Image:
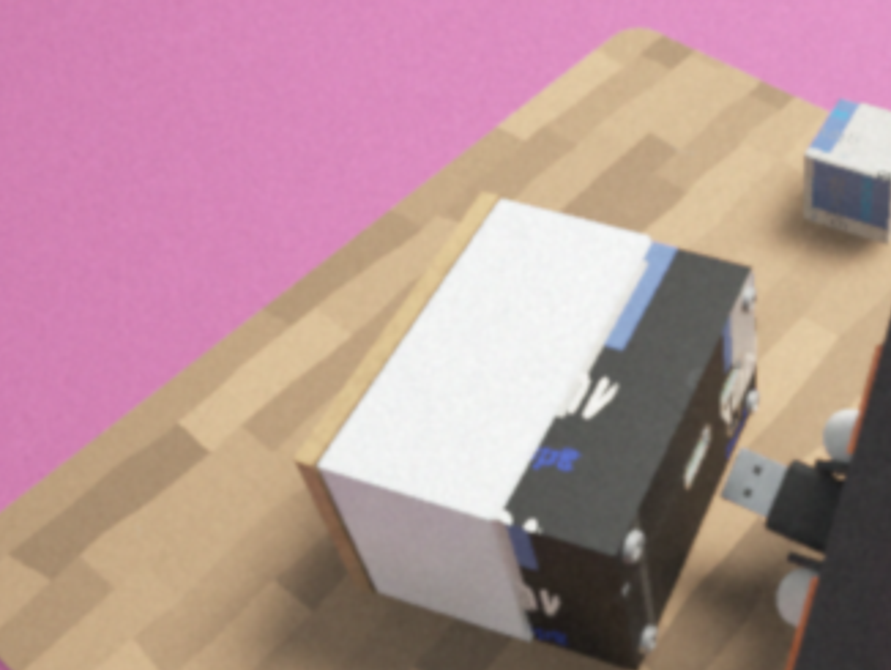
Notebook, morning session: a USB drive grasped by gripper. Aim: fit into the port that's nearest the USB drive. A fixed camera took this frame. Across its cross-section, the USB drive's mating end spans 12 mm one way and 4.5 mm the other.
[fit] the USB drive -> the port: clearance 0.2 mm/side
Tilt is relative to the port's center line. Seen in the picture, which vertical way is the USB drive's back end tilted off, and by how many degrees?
Down, 7°

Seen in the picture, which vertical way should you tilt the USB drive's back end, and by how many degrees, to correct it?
Up, 7°

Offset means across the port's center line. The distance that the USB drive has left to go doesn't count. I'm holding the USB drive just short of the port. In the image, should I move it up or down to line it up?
up
